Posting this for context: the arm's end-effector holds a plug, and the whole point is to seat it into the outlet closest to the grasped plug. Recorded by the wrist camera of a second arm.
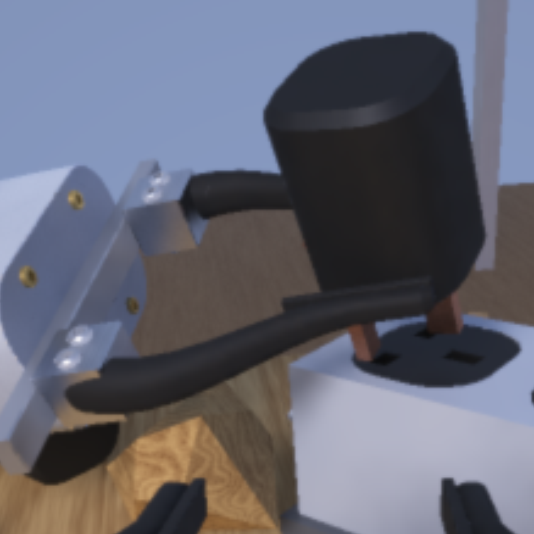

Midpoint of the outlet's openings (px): (437, 351)
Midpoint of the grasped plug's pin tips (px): (419, 328)
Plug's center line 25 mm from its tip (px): (398, 244)
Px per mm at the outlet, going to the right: 3.8
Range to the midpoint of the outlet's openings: 22.6 cm
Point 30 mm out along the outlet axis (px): (439, 236)
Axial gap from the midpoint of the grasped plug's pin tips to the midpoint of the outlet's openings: 7.3 mm
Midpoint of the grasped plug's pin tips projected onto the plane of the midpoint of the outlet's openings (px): (418, 355)
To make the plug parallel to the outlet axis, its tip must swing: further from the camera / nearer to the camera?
Nearer
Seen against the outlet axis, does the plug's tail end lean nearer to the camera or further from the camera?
Nearer
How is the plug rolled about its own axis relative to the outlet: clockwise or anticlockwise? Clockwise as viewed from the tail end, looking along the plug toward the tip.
Anticlockwise
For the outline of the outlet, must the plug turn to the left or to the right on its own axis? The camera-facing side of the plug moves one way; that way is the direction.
Left
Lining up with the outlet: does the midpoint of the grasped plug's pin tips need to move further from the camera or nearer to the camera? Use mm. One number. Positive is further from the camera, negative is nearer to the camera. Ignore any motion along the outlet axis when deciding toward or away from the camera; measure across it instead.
2.4
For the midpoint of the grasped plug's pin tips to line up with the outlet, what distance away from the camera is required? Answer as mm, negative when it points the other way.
2.4
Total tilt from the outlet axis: 20°
